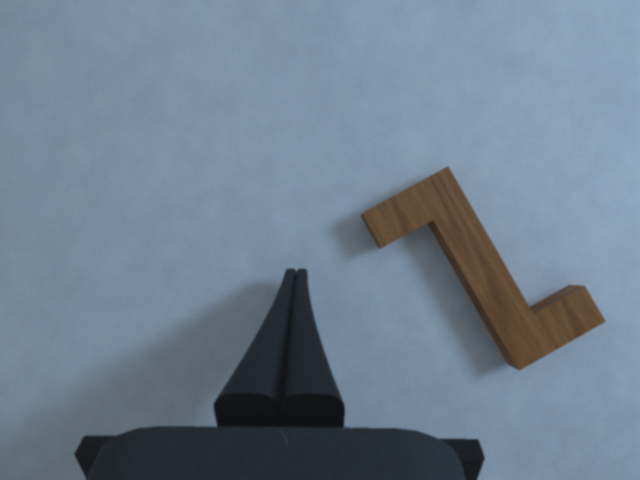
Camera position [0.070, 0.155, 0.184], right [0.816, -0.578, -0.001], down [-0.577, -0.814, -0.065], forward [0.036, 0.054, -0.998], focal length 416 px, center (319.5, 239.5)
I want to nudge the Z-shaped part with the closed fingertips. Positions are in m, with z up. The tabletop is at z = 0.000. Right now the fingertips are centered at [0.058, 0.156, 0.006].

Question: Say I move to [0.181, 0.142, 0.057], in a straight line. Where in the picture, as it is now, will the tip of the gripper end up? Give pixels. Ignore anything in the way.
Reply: [634, 96]

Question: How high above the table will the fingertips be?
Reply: 0.057 m

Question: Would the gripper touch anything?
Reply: No.
